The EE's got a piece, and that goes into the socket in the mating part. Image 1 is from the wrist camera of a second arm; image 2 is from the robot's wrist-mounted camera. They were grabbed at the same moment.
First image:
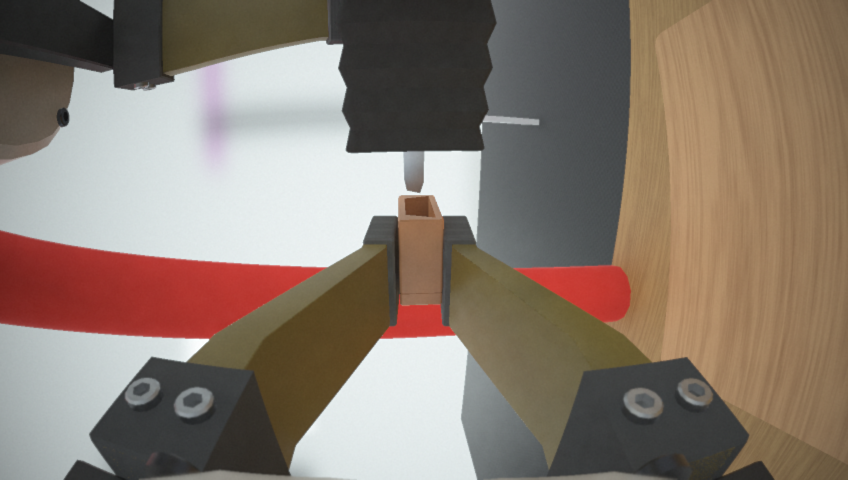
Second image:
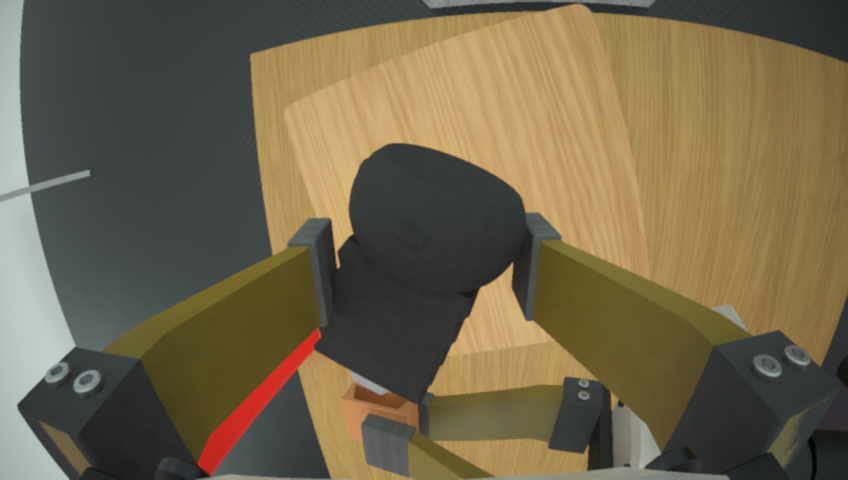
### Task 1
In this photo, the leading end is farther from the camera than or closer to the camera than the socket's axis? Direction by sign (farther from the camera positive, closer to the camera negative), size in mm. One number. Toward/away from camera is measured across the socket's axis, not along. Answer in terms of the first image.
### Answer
2.9

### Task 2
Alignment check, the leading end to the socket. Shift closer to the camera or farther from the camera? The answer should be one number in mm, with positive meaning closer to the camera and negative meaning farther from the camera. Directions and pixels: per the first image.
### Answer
2.9

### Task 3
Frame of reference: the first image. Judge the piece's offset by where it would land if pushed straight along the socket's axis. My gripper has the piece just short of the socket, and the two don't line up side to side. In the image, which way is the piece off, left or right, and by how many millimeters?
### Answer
Left, 1.7 mm

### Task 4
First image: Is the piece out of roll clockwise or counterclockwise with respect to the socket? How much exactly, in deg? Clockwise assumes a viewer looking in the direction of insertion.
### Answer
Counterclockwise, 0.1°

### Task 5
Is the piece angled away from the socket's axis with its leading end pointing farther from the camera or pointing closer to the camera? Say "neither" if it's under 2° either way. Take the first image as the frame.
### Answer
Farther

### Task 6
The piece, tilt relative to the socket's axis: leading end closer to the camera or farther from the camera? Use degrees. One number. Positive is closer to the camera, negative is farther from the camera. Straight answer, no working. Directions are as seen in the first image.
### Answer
-21.6
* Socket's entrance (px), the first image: (418, 205)
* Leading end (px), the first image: (412, 178)
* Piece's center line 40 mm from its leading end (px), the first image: (412, 38)
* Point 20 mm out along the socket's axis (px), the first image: (418, 134)
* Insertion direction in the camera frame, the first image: [0.00, 0.94, 0.34]
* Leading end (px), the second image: (368, 384)
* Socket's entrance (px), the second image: (379, 397)
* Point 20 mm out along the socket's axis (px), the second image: (374, 357)
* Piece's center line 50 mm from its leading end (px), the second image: (410, 280)
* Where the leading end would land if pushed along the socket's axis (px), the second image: (370, 398)
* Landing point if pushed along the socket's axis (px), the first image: (412, 203)
